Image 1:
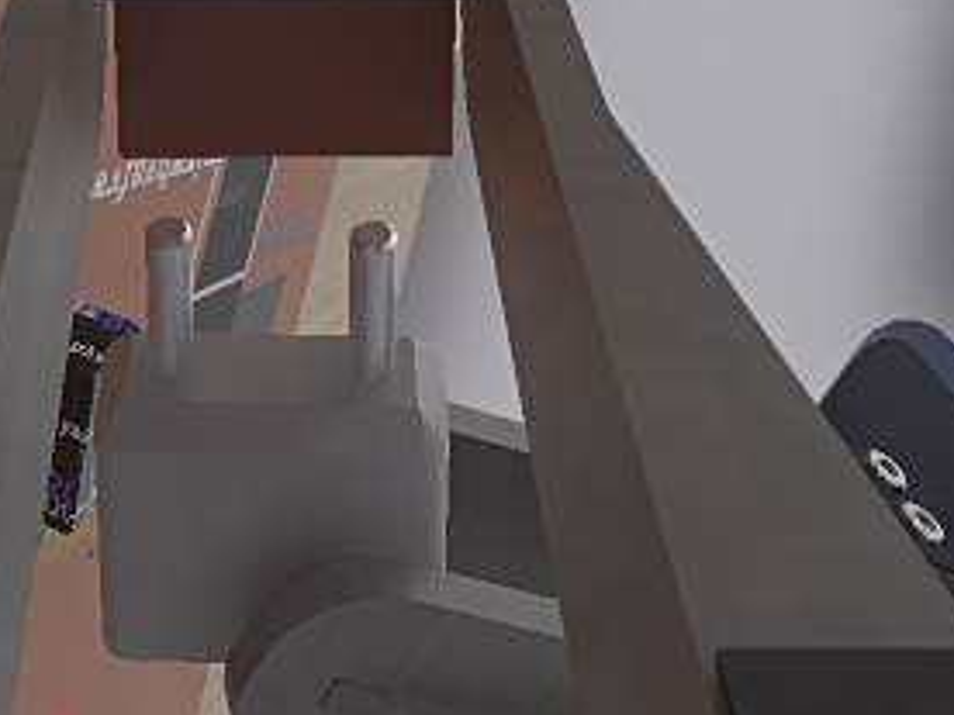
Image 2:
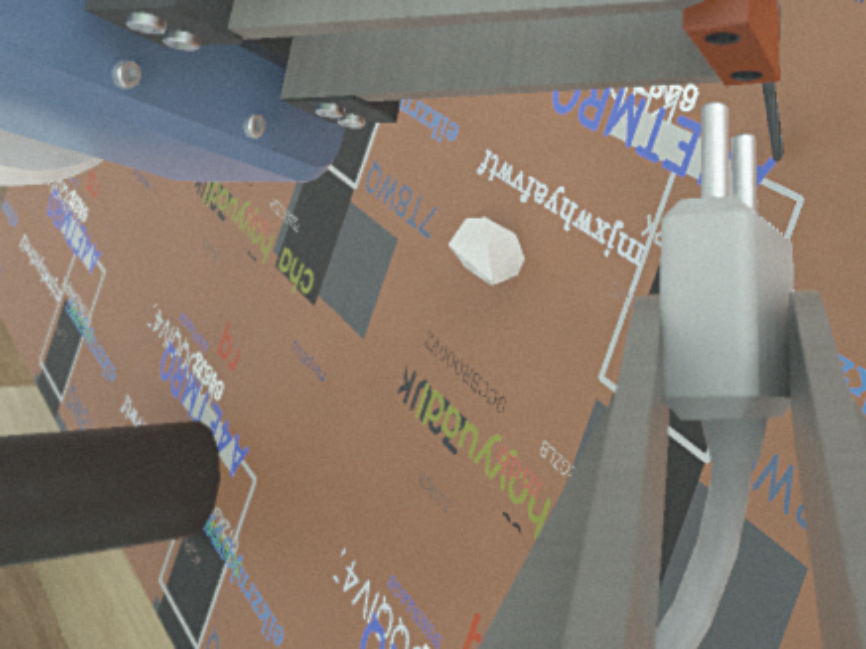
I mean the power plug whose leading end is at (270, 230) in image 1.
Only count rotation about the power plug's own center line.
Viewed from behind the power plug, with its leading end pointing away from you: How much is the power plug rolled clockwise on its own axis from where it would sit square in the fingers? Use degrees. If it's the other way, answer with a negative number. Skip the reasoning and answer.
-15
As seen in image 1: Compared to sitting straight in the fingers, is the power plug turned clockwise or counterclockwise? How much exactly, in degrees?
Clockwise, 15 degrees
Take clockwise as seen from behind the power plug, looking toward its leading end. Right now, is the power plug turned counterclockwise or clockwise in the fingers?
Counterclockwise
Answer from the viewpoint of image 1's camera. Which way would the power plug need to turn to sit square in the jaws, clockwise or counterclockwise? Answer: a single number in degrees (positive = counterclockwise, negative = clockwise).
15
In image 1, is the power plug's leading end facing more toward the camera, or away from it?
Toward
